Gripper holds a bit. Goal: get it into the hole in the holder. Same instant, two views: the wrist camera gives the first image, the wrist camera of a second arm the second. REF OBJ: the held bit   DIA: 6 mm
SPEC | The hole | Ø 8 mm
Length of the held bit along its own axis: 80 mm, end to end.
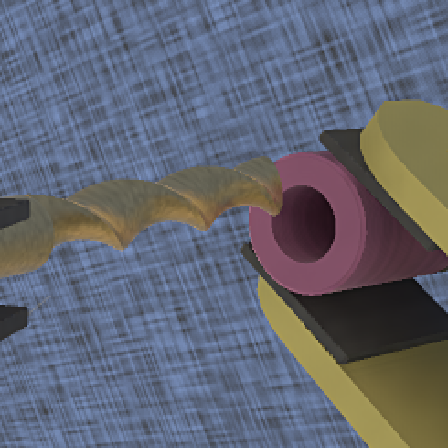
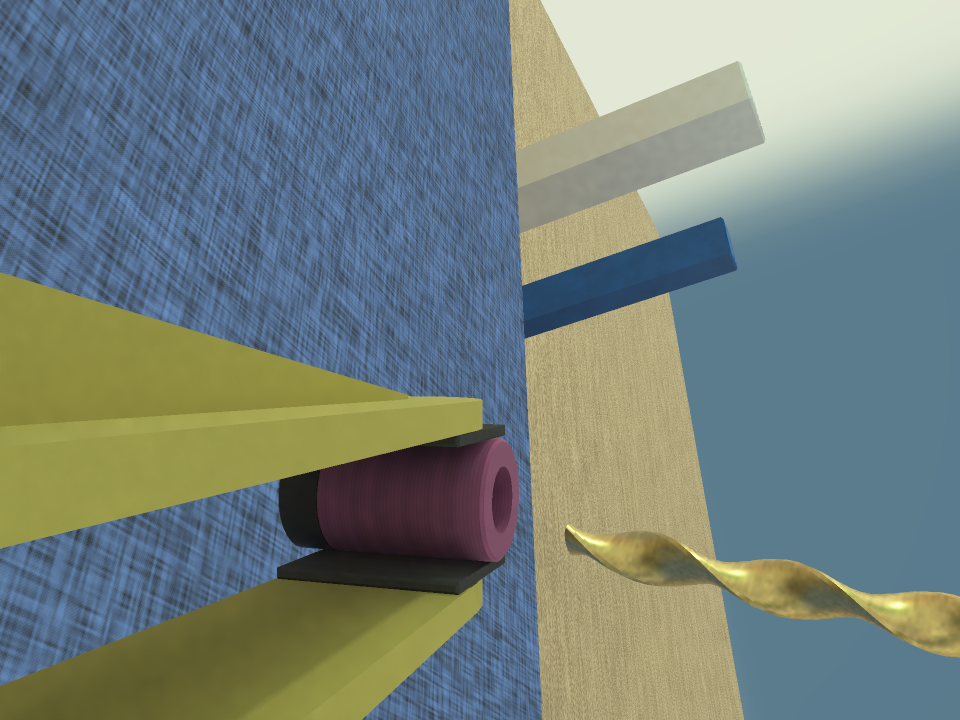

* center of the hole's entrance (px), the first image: [303, 224]
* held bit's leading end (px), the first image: [269, 185]
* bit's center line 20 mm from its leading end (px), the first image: [172, 204]
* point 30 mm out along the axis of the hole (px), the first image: [107, 249]
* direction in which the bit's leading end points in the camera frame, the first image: [0.57, -0.03, 0.82]
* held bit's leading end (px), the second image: [571, 540]
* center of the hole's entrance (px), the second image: [502, 499]
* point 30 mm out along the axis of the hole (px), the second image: [765, 513]
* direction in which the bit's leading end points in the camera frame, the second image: [-0.87, -0.12, 0.47]
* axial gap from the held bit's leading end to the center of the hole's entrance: 8.1 mm
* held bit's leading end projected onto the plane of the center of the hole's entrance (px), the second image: [506, 535]
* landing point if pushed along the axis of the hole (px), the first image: [317, 180]

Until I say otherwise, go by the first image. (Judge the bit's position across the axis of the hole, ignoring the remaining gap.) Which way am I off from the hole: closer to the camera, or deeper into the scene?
Closer to the camera.

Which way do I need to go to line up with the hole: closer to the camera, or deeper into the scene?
Deeper into the scene.

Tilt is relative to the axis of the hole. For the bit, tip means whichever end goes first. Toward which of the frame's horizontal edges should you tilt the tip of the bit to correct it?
Toward the bottom edge

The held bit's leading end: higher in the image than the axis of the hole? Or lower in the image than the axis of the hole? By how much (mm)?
higher, 4.2 mm

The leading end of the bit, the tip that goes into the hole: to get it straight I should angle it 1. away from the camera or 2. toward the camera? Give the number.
2

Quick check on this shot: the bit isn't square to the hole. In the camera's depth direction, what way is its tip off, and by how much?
Away from the camera, 11°

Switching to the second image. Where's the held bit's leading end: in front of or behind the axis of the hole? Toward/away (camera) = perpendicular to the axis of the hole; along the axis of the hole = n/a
behind
